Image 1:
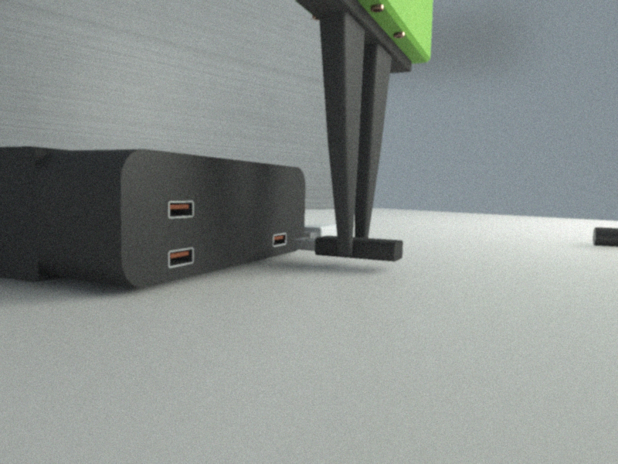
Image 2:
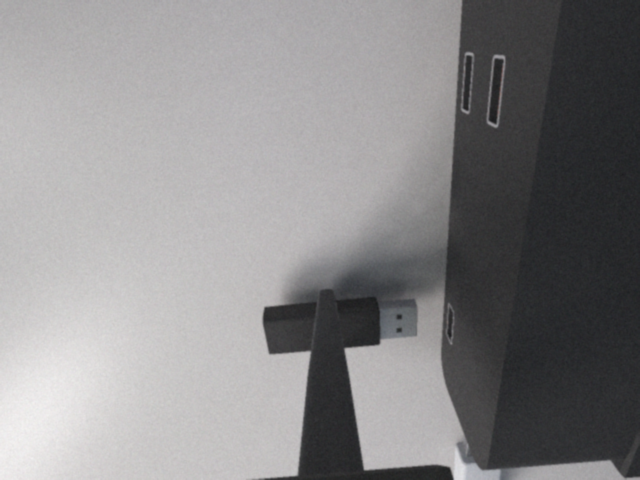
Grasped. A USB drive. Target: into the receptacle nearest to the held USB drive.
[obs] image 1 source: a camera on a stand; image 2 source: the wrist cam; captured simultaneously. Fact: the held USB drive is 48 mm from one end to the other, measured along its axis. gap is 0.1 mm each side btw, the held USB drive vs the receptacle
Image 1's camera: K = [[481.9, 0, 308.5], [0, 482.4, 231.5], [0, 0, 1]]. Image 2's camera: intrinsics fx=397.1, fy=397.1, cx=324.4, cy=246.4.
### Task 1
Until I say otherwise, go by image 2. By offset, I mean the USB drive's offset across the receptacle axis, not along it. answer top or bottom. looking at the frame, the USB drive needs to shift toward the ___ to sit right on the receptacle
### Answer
bottom

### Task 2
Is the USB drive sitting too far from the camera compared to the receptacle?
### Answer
No

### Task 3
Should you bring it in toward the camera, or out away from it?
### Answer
Out away from it
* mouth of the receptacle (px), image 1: [279, 239]
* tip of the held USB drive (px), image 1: [297, 243]
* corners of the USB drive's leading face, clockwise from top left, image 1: [291, 239], [302, 237], [302, 246], [291, 249]
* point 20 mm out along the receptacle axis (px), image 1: [317, 242]
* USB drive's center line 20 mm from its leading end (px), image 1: [337, 246]
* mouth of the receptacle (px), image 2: [450, 323]
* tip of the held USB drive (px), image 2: [415, 317]
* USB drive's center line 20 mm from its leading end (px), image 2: [353, 323]
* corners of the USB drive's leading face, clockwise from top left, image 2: [414, 298], [417, 306], [417, 336], [413, 327]
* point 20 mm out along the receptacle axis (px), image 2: [388, 329]
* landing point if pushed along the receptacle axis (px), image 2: [450, 314]
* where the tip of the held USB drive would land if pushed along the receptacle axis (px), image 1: [276, 241]
